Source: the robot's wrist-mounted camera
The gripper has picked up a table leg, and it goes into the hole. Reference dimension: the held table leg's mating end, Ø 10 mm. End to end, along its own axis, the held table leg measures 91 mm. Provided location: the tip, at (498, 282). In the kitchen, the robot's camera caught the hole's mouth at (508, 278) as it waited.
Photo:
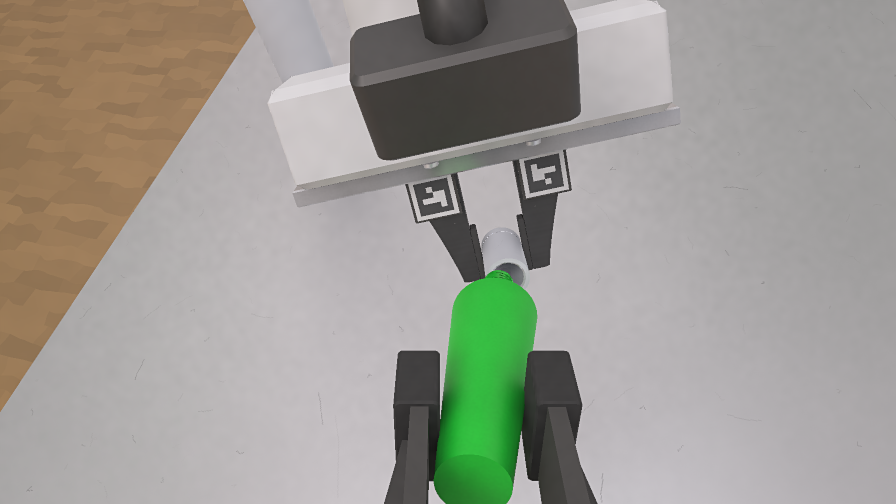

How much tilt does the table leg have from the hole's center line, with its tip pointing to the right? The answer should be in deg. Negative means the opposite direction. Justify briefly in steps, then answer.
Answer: Tip at (498, 282)
50 mm back along its center line: (487, 368)
If it were straight, that would be at (514, 369)
The difference has a component of 25.9 px to the left
At about 3.76 px/mm, that's 25.9 / 3.76 = 6.9 mm
Its rear end leans asin(6.9 / 50) = 8° that way, so its tip points to the right
So: 8

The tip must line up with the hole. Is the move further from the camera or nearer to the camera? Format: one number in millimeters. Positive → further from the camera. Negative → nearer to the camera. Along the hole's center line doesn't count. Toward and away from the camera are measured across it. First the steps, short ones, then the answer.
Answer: Tip at (498, 282), hole at (508, 278)
Gap along the axis ≈ 3.1 mm
Pushed straight in, it lands at (497, 278)
Its miss has a component of 2.0 px nearer to the camera
Scale that way ≈ 2.59 px/mm
Offset = 2.0 / 2.59 = 0.8 mm
So: 0.8

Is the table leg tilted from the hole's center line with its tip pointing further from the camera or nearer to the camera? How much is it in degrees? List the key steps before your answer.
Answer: Tip at (498, 282)
50 mm back along its center line: (487, 368)
If it were straight, that would be at (514, 369)
The difference has a component of 4.5 px nearer to the camera
At about 3.11 px/mm, that's 4.5 / 3.11 = 1.4 mm
Its rear end leans asin(1.4 / 50) = 2° that way, so its tip points further from the camera
So: 2 deg further

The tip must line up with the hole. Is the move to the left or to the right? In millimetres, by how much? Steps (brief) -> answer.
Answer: Tip at (498, 282), hole at (508, 278)
Gap along the axis ≈ 3.1 mm
Pushed straight in, it lands at (497, 278)
Its miss has a component of 9.9 px to the left
Scale that way ≈ 2.93 px/mm
Offset = 9.9 / 2.93 = 3.4 mm
So: 3.4 mm right
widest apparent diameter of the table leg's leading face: 28 px
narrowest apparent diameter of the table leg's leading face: 25 px
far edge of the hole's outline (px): (510, 292)
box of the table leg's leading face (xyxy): [484, 269, 512, 294]
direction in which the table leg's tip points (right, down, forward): [0.13, -0.41, 0.90]
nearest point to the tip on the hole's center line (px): (508, 282)
